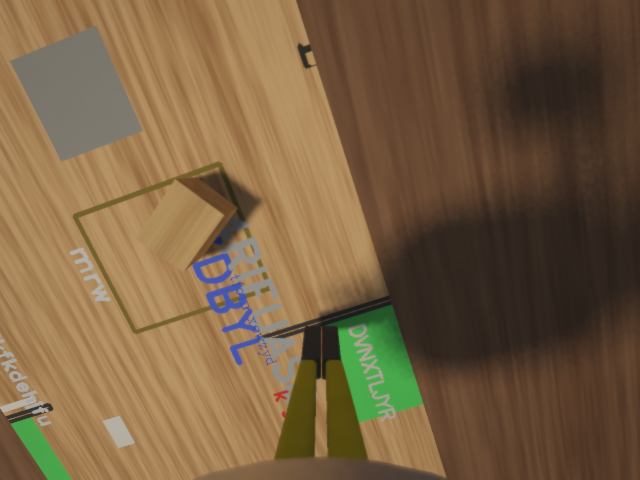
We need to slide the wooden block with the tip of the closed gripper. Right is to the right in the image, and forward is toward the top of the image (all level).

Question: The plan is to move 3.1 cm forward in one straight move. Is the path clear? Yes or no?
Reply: Yes

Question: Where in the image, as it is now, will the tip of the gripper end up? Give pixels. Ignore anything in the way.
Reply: (322, 270)
